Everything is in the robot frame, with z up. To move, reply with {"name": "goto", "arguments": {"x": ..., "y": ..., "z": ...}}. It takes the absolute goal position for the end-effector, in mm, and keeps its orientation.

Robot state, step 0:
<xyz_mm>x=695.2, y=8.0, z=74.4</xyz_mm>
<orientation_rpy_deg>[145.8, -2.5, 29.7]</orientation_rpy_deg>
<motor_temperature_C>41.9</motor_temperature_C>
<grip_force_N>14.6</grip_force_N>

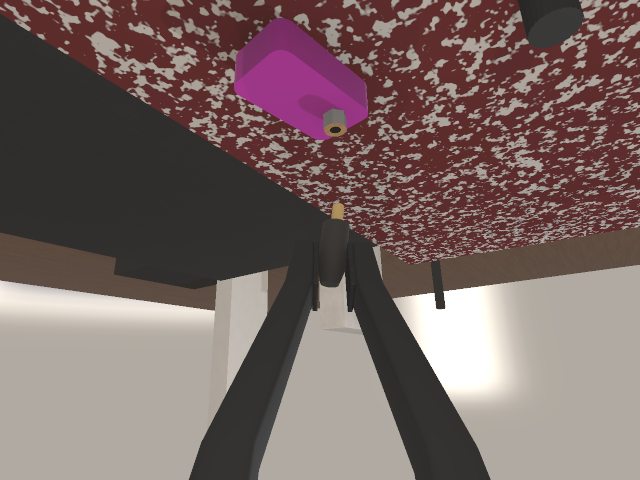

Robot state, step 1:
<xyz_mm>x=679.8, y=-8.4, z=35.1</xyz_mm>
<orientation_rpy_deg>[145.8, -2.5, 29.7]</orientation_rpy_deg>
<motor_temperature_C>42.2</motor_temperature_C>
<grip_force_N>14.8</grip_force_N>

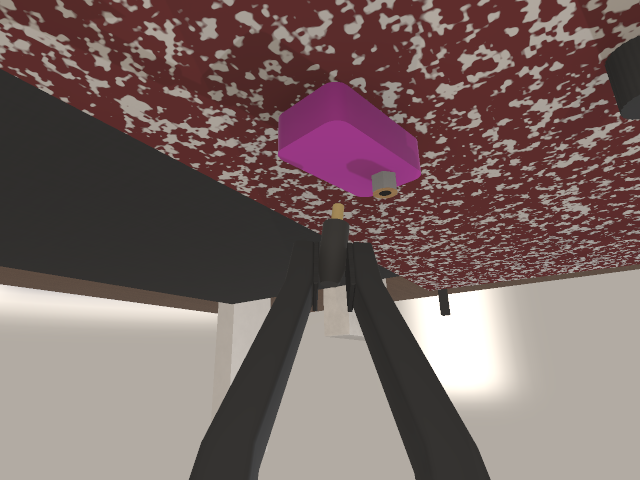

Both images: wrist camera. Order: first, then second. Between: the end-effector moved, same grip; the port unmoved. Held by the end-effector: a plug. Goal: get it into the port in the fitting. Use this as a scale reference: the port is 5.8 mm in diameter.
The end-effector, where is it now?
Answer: x=679.8, y=-8.4, z=35.1

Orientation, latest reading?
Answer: [145.8, -2.5, 29.7]

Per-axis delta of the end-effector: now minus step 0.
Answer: x=-15.4, y=-16.4, z=-39.3
